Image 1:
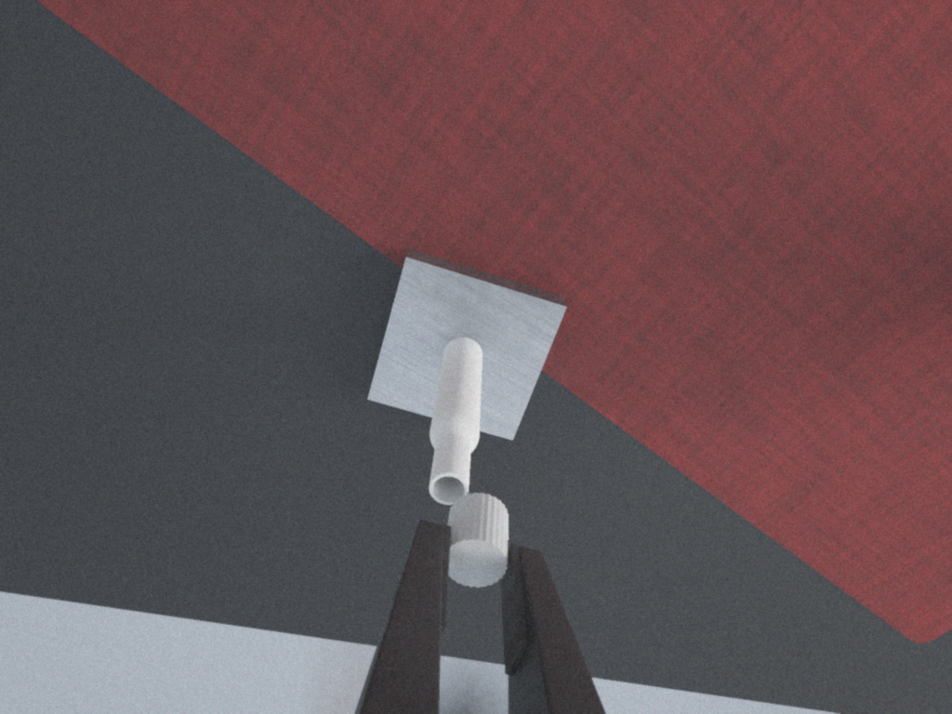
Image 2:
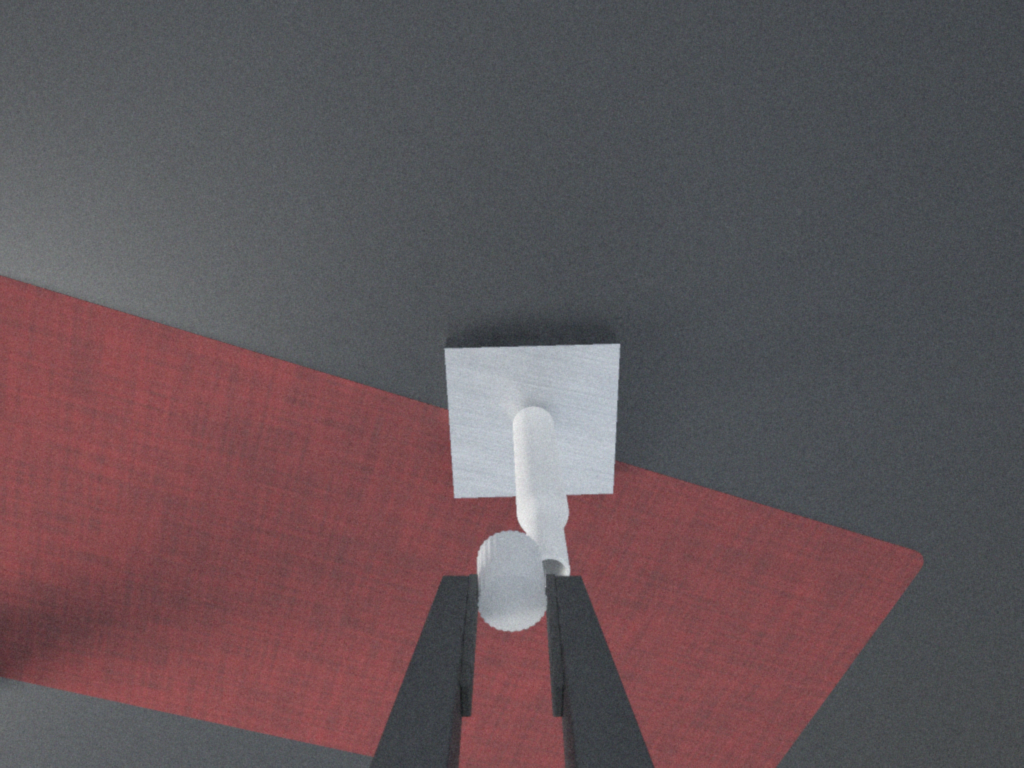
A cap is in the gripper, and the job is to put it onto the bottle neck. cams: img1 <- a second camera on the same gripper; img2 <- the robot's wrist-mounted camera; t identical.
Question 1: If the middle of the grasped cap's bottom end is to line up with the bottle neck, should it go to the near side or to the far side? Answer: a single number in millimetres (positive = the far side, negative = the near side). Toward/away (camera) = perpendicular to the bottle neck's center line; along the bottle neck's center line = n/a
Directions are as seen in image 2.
6.4

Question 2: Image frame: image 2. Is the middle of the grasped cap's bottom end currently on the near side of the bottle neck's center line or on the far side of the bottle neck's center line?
near side

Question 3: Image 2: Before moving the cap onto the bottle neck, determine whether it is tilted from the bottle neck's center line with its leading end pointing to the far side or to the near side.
far side

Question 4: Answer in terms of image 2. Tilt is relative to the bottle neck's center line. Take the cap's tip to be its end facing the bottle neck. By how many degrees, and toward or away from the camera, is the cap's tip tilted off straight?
2 degrees, away from the camera.

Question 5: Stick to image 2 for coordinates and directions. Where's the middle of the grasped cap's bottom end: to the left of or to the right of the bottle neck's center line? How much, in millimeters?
left, 10.6 mm

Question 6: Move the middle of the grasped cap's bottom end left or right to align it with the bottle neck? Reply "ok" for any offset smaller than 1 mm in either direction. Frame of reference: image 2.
right
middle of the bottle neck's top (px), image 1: (448, 489)
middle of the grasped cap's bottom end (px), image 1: (478, 516)
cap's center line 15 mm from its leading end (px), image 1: (475, 554)
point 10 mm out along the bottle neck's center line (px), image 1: (446, 512)
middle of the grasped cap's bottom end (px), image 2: (509, 557)
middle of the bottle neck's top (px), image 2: (549, 572)
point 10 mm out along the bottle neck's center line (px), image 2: (552, 598)
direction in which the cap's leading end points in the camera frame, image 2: [-0.05, -0.36, 0.93]
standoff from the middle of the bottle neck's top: 0.5 mm
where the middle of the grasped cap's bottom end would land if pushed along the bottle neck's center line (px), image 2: (509, 556)
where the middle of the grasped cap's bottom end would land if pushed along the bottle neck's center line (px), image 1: (478, 514)

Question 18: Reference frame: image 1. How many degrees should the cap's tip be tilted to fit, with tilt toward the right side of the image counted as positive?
-2°

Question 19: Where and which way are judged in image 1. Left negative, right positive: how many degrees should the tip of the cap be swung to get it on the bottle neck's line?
-2°
